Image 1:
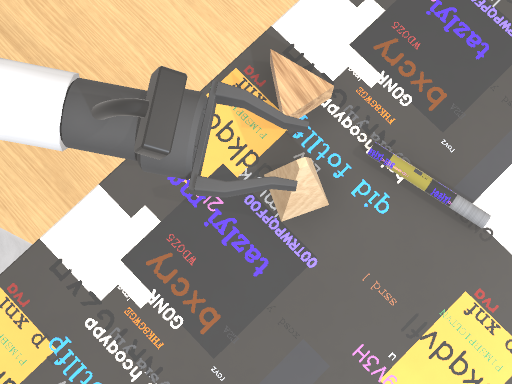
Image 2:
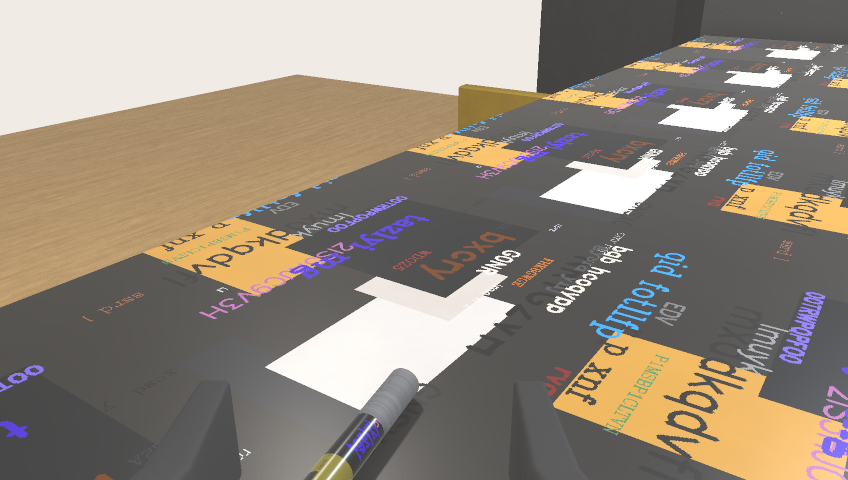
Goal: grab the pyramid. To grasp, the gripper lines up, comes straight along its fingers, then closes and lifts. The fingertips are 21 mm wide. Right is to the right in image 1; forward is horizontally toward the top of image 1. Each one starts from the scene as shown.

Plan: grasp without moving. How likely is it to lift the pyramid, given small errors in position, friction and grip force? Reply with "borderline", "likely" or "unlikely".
unlikely

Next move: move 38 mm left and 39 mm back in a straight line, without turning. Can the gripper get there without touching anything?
Yes.

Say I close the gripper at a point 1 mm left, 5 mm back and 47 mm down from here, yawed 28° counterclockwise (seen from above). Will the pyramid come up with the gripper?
Yes

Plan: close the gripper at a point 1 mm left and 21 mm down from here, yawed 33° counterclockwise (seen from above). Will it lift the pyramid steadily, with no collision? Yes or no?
Yes

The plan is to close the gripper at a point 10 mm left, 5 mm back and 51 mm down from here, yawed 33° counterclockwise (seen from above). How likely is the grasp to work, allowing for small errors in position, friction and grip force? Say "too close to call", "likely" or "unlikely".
too close to call

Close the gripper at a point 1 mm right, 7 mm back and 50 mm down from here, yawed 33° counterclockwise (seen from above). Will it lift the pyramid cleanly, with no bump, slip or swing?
Yes

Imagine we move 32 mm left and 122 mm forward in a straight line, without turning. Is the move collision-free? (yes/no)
yes

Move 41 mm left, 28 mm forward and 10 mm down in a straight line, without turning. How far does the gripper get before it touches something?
All the way
